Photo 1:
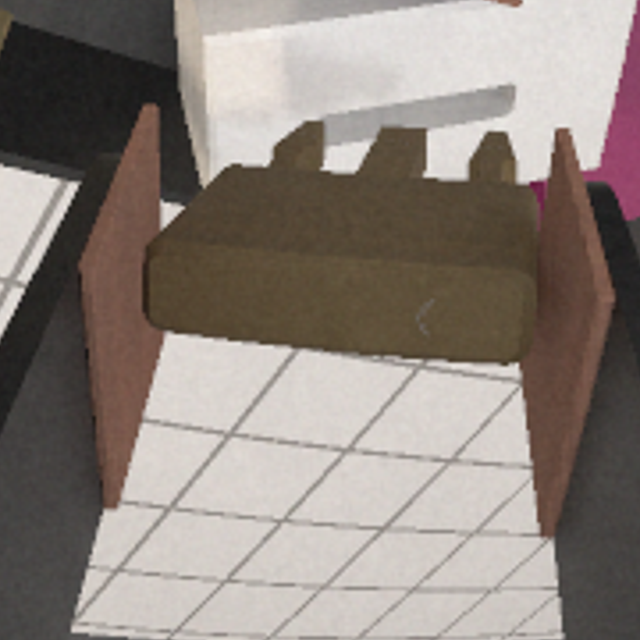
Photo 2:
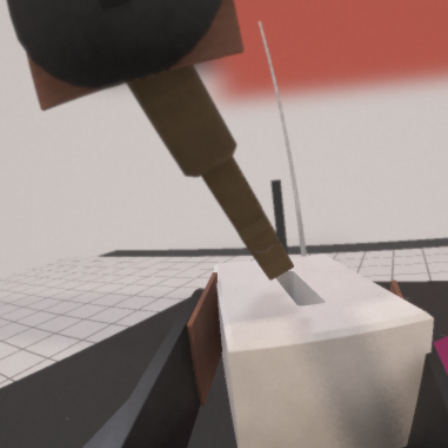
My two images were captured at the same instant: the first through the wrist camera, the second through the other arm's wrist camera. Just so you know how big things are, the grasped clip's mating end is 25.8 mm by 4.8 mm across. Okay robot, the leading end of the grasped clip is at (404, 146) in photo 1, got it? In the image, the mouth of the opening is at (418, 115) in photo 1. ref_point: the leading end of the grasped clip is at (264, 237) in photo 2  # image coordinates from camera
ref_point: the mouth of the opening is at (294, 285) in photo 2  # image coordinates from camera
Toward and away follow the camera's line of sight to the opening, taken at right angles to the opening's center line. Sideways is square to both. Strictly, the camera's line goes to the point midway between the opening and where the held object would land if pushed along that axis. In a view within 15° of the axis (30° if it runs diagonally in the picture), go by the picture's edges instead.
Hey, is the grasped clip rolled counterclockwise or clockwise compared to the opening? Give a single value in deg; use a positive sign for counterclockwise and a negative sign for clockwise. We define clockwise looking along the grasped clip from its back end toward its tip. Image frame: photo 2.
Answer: -1

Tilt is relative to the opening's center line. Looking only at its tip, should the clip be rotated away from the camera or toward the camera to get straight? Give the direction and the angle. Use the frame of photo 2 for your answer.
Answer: Toward the camera, 32°

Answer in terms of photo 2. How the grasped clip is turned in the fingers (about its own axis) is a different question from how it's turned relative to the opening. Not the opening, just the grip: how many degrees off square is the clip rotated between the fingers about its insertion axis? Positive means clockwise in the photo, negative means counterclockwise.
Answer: -2°

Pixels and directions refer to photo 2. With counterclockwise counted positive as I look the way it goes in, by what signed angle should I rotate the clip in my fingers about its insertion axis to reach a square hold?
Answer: -2°

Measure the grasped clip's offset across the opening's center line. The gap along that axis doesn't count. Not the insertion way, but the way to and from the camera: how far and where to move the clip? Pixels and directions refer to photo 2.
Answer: 7.6 mm farther from the camera

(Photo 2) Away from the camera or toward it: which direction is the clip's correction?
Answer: Away from the camera.

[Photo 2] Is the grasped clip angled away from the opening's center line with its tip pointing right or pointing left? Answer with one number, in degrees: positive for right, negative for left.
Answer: 22

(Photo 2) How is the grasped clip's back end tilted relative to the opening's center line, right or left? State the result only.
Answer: Left
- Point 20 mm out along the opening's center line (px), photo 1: (473, 228)
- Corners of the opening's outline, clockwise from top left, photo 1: (317, 116), (517, 82), (512, 114), (316, 148)
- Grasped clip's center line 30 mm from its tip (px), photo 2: (182, 100)
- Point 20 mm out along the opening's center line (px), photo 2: (291, 193)
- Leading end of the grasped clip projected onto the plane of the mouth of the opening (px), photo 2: (267, 297)
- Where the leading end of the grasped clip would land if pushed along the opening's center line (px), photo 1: (373, 79)

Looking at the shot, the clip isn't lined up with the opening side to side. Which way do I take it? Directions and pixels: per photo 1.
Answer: Right

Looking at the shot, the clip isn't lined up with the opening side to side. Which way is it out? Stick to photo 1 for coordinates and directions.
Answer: Left
